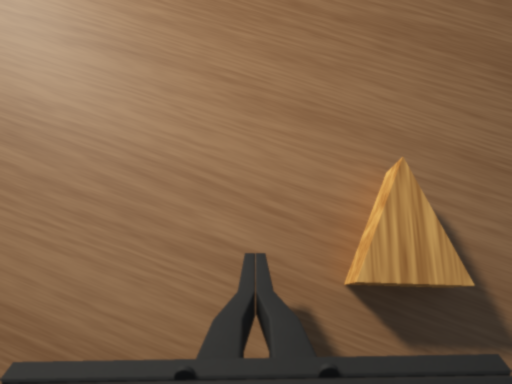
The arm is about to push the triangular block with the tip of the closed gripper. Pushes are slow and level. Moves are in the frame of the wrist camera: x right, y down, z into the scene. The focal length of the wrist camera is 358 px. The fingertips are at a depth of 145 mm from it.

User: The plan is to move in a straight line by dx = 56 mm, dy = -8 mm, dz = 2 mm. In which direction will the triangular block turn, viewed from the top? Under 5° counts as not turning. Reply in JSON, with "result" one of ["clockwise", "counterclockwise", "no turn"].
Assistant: {"result": "counterclockwise"}
